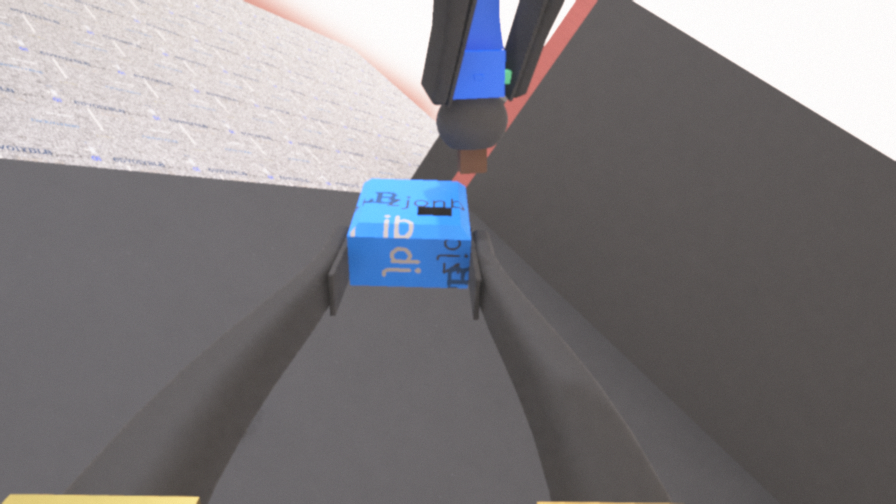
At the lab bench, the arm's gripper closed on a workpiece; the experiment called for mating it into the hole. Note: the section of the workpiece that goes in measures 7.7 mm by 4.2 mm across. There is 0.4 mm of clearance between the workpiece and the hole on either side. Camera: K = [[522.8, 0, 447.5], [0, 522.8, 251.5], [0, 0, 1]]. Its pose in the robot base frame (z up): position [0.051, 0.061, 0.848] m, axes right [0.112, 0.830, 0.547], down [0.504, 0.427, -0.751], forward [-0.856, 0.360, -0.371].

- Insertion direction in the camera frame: [-0.04, 0.86, 0.50]
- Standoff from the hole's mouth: 0.5 mm
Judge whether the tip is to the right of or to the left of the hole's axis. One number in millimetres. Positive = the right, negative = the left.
9.3
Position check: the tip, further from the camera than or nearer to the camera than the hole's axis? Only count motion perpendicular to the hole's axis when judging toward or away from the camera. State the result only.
Further
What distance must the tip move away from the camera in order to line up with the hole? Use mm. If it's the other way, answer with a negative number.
-26.5
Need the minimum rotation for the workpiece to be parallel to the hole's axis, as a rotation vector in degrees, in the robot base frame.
[-3, 5, 3]
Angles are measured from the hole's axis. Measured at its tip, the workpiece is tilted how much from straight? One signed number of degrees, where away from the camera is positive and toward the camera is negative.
-6°
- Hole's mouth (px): (434, 211)
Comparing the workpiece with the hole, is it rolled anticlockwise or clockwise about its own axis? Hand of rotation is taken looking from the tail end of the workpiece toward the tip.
Anticlockwise
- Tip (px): (472, 171)
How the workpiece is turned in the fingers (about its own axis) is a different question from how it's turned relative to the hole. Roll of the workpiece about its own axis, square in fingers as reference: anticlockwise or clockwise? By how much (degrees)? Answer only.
Clockwise, 16°
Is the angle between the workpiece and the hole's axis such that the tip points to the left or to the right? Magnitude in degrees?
Right, 4°
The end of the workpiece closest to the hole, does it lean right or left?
It leans right.
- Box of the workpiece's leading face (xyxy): [457, 168, 486, 174]
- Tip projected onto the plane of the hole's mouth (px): (471, 173)
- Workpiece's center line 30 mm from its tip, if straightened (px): (479, 63)
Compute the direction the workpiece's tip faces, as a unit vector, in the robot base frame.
[0.11, 0.55, -0.83]
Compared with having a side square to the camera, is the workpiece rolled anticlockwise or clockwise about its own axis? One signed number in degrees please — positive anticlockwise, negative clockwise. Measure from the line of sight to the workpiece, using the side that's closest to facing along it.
13
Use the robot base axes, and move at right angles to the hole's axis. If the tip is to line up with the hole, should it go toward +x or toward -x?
+x
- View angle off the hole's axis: 64°
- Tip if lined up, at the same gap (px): (434, 209)
